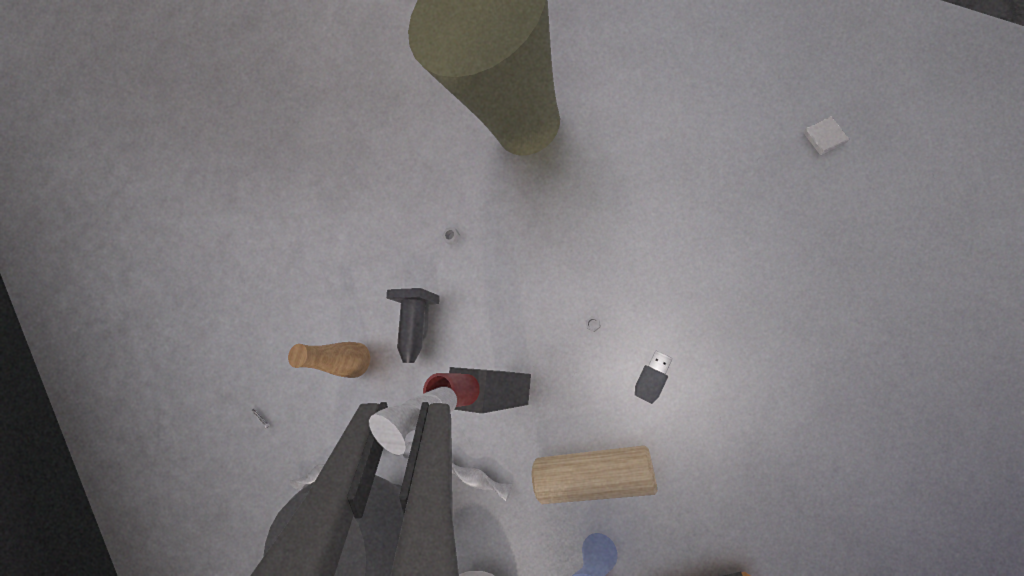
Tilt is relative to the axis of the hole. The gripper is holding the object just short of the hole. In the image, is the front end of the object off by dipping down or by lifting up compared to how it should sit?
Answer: up
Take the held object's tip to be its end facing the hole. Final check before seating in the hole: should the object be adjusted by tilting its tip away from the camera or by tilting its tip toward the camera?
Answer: It should be adjusted by tilting its tip 18° toward the camera.
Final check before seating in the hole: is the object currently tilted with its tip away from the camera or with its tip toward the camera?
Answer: It is tilted with its tip 18° away from the camera.
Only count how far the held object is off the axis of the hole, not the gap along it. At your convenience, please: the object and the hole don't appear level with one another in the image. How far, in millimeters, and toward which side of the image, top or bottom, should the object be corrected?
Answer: Toward the top, 4.7 mm
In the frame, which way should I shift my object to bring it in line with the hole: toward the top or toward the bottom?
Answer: top
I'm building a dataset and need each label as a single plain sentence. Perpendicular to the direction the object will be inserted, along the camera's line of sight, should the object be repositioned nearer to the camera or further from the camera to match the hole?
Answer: It should be repositioned further from the camera.
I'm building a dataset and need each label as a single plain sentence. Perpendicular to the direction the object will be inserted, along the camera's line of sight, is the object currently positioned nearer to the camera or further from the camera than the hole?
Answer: It is positioned nearer to the camera.
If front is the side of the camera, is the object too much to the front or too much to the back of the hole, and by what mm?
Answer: Too much to the front, 4.4 mm.
